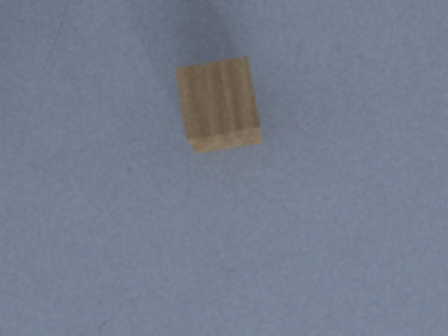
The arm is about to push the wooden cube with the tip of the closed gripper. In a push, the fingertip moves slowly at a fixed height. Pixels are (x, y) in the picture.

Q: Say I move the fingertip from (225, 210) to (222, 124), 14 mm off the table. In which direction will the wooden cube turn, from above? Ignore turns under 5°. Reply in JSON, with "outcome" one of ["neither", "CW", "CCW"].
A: {"outcome": "neither"}
